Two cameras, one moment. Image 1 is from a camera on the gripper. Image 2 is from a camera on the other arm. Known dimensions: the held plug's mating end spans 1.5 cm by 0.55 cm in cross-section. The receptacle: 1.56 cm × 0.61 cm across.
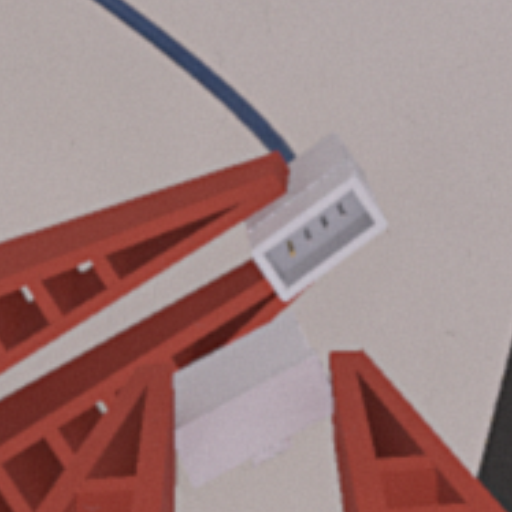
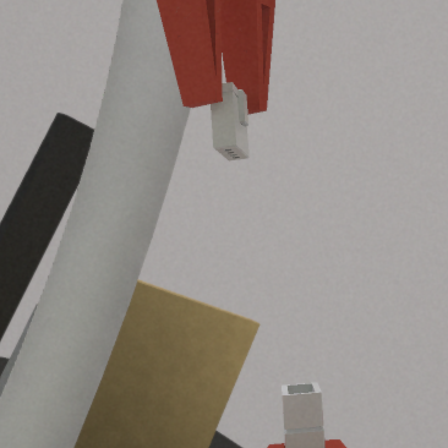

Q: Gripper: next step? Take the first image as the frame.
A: Swing the held plug's back end 2° away from the camera, pivoting on its leading end. Turn it 9° counterclockwise, as seen from its back end. Shift the held plug 13.1 mm right and 9.2 mm away from the camera. Then guide it straight in.
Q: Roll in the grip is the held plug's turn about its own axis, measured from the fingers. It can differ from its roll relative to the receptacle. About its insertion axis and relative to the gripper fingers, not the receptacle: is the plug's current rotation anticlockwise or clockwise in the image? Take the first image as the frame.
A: anticlockwise
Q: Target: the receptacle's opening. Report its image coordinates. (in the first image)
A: x=319, y=238
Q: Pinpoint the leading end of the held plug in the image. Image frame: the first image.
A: x=242, y=365
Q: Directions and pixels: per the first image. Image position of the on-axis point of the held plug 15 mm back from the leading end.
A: x=255, y=419
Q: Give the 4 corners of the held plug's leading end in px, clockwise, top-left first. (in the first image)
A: x=169, y=375, x=292, y=309, x=313, y=355, x=190, y=421
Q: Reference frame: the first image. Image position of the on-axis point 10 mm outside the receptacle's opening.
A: x=328, y=263
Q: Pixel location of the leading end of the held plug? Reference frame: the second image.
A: x=232, y=153
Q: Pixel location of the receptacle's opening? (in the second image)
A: x=300, y=388
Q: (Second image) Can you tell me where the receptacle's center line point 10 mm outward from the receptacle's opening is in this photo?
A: x=297, y=344
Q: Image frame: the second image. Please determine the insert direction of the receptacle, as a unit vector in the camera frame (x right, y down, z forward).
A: [0.07, 0.97, -0.23]
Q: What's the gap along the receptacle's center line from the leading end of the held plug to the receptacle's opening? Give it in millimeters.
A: 55.6 mm
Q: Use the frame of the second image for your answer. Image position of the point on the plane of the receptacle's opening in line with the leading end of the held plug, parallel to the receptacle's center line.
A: x=243, y=398
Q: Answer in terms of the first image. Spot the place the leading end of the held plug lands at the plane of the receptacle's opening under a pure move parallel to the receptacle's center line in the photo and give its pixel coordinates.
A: x=215, y=201
